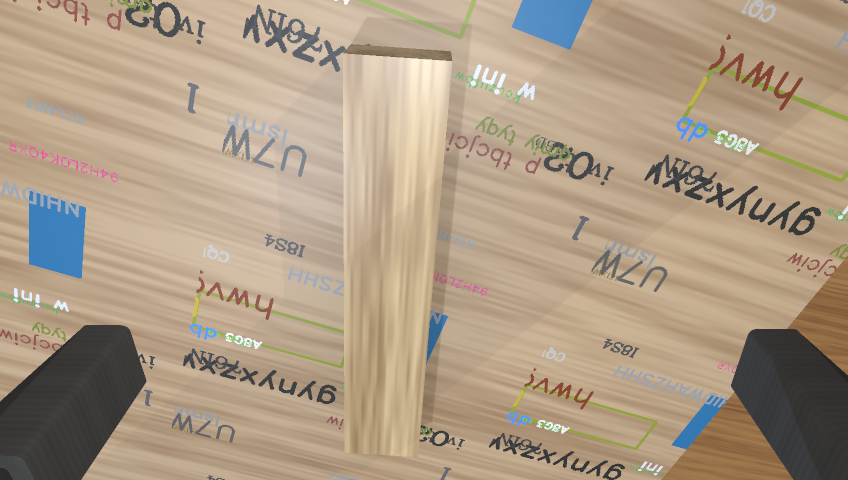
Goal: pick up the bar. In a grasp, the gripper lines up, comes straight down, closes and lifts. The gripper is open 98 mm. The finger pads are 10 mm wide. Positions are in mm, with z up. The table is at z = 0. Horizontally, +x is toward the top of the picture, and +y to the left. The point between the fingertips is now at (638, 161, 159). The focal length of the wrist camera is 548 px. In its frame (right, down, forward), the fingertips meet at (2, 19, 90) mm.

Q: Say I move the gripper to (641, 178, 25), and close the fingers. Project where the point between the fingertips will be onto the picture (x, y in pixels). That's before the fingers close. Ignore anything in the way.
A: (391, 115)

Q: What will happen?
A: The fingers miss it, and close on air.

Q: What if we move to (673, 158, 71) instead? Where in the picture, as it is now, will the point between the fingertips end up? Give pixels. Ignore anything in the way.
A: (449, 47)
